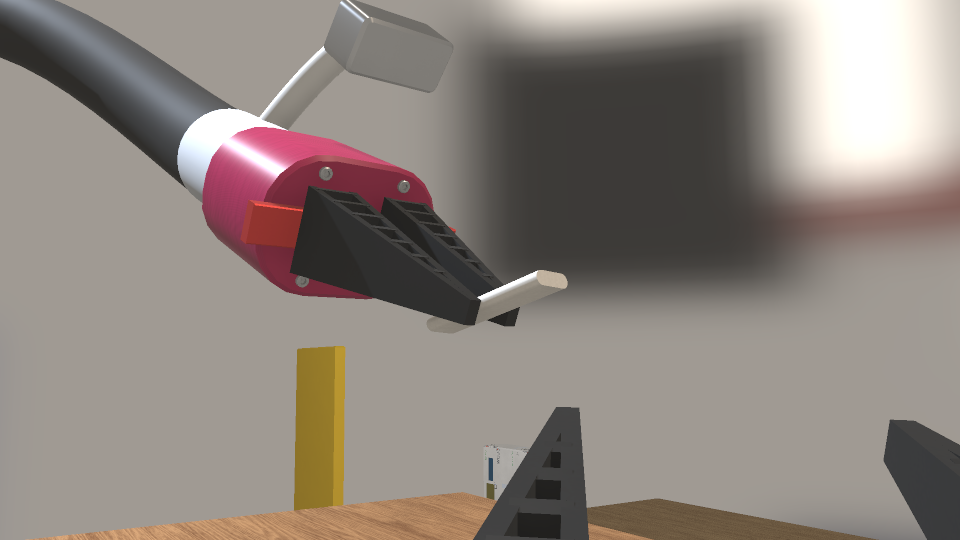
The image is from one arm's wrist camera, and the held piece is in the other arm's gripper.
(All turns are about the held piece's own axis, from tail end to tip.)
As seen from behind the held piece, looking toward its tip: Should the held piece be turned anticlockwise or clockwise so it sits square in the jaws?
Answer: Clockwise
